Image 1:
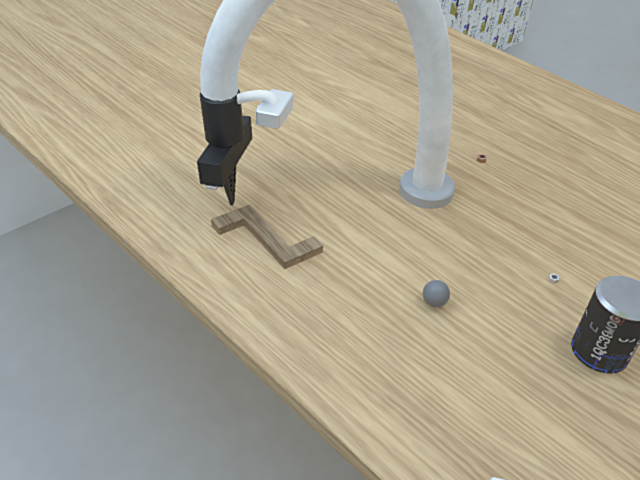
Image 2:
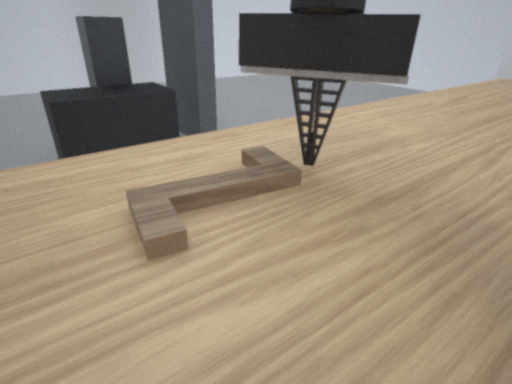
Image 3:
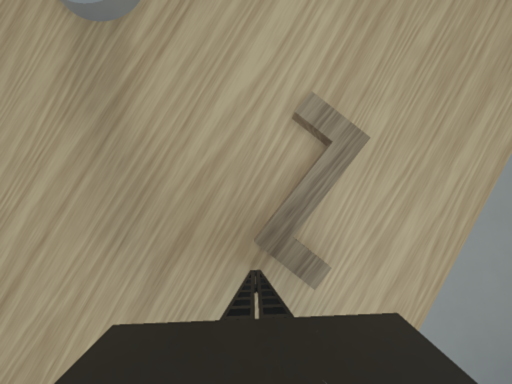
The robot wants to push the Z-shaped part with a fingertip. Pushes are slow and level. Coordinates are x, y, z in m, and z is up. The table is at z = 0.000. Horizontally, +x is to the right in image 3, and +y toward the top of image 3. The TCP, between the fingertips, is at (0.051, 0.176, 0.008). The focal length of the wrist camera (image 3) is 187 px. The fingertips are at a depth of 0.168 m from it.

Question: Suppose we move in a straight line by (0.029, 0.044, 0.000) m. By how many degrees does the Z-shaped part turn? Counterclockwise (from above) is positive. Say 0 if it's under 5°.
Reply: 0

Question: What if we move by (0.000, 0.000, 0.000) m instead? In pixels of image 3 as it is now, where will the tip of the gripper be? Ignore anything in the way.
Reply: (255, 271)
